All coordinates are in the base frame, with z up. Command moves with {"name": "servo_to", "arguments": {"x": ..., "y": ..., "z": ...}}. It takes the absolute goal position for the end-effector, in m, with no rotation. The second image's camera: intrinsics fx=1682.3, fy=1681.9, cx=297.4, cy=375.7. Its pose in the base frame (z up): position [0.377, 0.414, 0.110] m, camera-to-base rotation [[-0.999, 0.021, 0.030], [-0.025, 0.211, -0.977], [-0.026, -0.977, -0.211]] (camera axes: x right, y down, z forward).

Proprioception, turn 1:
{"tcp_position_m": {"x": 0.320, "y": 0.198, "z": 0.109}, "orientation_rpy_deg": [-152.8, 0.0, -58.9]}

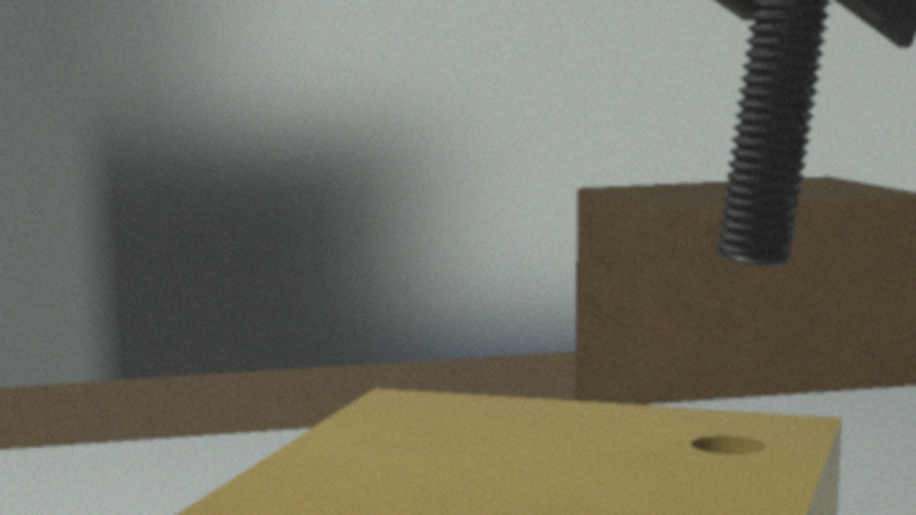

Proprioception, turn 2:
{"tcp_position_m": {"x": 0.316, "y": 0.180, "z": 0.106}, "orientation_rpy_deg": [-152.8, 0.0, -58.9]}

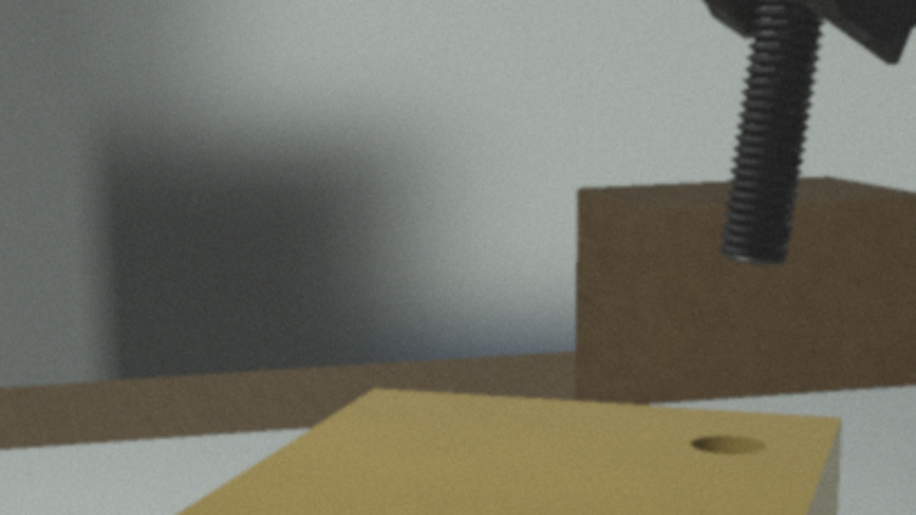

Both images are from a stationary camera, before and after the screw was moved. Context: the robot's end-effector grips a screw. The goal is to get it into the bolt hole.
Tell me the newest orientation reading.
[-152.8, 0.0, -58.9]

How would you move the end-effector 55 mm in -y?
{"name": "servo_to", "arguments": {"x": 0.316, "y": 0.125, "z": 0.106}}
